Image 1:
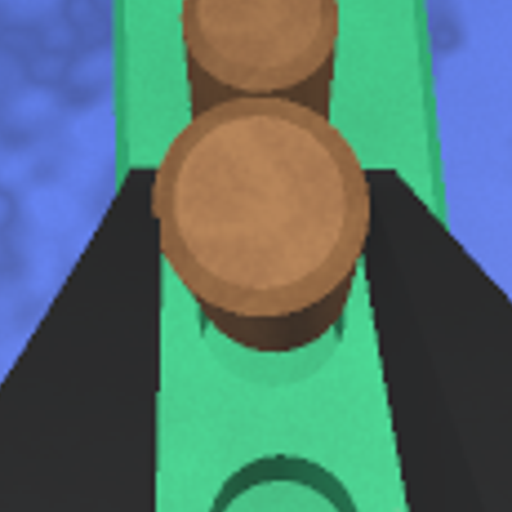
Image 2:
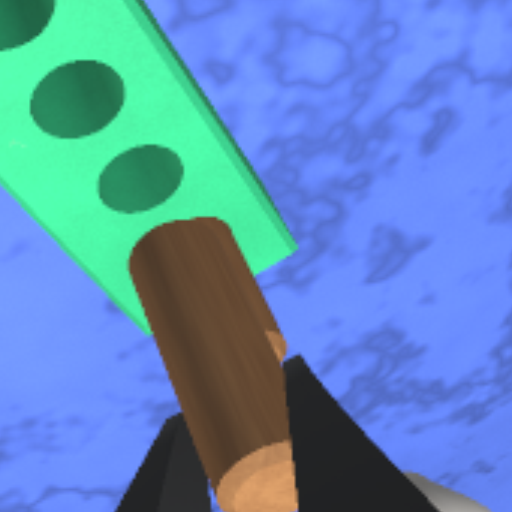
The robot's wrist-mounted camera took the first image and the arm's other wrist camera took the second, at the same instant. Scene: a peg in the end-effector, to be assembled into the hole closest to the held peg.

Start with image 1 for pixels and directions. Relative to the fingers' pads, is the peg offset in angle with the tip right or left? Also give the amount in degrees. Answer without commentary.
Right, 4°

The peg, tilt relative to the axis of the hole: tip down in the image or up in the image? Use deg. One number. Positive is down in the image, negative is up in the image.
-8

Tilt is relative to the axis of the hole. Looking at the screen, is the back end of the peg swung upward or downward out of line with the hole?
downward
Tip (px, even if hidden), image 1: x=272, y=271
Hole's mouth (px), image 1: x=271, y=310
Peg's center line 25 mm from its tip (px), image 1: x=268, y=246
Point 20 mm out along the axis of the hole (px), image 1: x=272, y=272
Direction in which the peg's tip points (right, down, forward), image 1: [0.09, 0.34, 0.94]
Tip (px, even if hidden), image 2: x=171, y=251
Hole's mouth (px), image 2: x=140, y=179
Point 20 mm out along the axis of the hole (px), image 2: x=170, y=248
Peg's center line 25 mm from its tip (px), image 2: x=210, y=340
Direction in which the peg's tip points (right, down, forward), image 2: [-0.26, -0.55, 0.79]
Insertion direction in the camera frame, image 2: [-0.30, -0.65, 0.70]
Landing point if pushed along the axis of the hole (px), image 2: x=140, y=179
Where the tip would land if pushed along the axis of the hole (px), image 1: x=271, y=310

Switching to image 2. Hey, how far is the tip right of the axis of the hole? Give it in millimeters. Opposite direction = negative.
0.0
